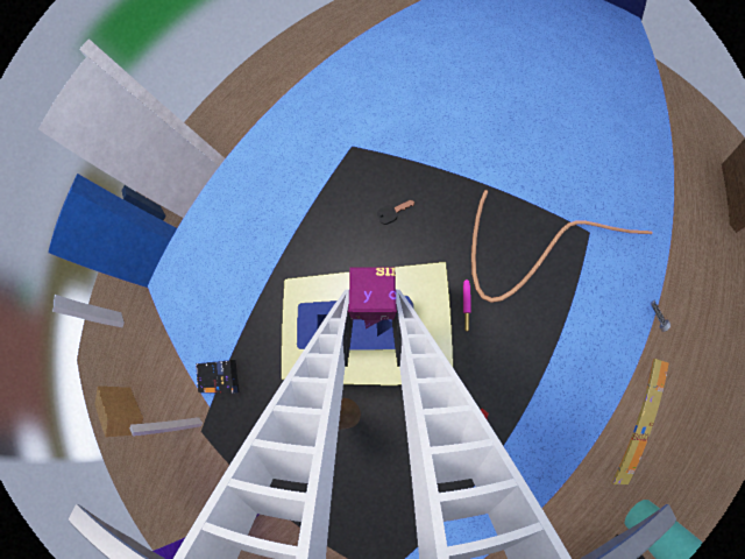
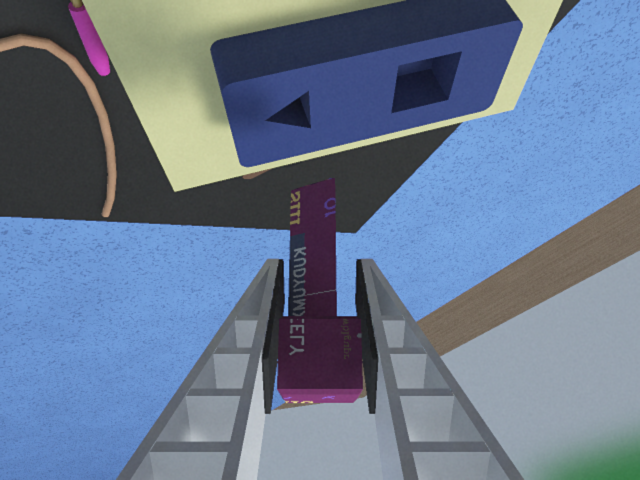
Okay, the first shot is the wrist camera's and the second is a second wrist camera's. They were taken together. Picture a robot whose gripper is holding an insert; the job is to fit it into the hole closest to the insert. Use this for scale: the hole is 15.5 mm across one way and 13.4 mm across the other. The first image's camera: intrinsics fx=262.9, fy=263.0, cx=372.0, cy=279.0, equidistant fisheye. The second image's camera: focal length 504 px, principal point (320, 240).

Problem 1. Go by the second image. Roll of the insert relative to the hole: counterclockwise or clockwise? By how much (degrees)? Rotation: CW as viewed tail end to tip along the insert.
0°
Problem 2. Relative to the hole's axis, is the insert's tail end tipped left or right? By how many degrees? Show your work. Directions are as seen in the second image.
Tip at (320, 188)
50 mm back along its center line: (320, 381)
If it were straight, that would be at (382, 368)
The difference has a component of 64.3 px left
At about 4.48 px/mm, that's 64.3 / 4.48 = 14.4 mm
Its tail end leans asin(14.4 / 50) = 17° that way, so its tip points right
=> 17° left
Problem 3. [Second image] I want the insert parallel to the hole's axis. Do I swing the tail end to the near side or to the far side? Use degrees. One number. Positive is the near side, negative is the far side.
2
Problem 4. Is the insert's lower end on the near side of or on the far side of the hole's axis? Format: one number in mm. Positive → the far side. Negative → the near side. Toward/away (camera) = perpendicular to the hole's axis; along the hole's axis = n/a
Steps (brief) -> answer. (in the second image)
The second image: tip at (320, 188), hole at (294, 113)
The first image: tip at (372, 318), hole at (383, 325)
Let g be the gap along the axis, d the offset away from the second image's camera, and s the offset to the right in the second image
s ≈ -0.2 mm
In the second image it looks 20.2 mm out along the axis: 0.75 g + 0.67 d = 20.2
In the first image it looks -1.5 mm across the axis (down is positive): -0.84 d + 0.55 s = -1.5
Solving: g = 25.5 mm, d = 1.7 mm
=> 1.7
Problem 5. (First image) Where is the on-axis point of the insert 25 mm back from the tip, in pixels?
(372, 307)
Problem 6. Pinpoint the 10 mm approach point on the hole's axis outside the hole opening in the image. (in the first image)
(379, 323)
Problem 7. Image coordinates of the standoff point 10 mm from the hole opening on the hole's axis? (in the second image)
(304, 139)
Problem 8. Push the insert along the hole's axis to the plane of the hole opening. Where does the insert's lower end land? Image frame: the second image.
(295, 117)
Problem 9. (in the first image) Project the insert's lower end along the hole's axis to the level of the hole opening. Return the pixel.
(383, 322)
